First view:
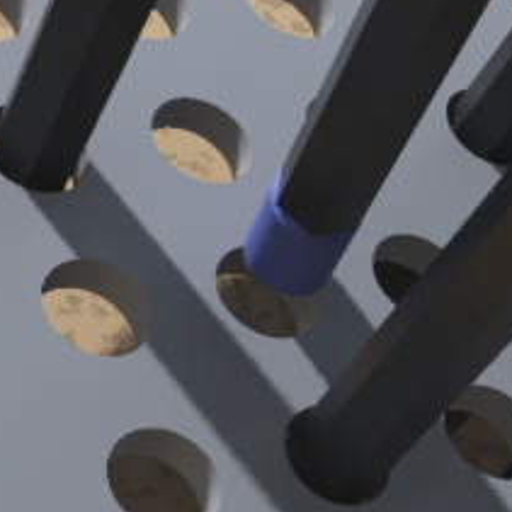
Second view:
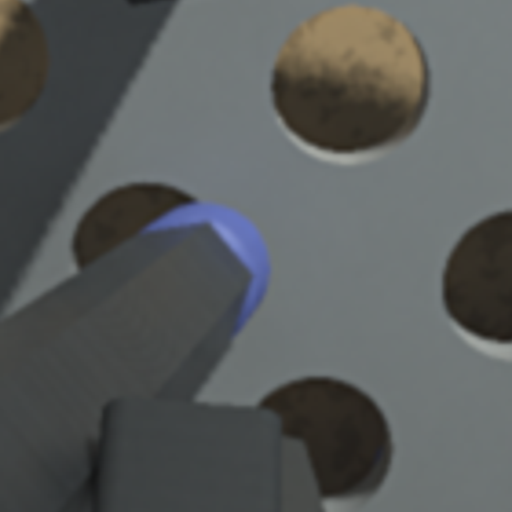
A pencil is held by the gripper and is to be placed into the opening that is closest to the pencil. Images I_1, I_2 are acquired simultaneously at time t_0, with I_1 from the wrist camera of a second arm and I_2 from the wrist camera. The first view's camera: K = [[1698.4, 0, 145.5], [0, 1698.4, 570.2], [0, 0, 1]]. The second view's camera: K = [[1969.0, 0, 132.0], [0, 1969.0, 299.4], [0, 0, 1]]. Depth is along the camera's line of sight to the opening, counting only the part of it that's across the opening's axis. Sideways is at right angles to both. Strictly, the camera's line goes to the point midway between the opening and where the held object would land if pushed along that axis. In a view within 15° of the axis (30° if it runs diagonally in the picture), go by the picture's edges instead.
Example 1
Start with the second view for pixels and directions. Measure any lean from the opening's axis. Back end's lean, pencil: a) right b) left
b
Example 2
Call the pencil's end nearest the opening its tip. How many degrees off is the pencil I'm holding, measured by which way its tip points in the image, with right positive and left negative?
8°
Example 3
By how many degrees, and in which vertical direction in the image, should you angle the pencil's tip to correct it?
6° up
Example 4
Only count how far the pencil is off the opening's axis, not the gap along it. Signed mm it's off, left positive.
-5 mm
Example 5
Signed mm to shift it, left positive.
5 mm
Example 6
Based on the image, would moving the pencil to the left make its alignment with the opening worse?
No
